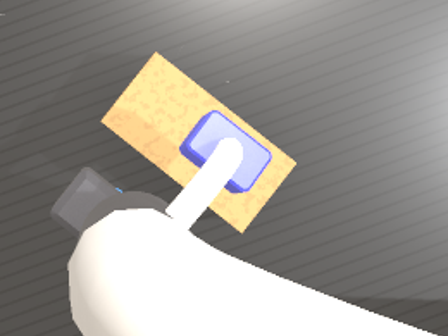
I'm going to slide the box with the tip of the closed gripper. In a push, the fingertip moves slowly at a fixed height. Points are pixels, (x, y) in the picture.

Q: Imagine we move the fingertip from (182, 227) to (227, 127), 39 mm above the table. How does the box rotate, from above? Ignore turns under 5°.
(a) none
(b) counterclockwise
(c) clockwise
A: b

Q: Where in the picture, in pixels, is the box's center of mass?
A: (194, 139)

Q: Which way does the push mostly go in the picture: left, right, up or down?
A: up
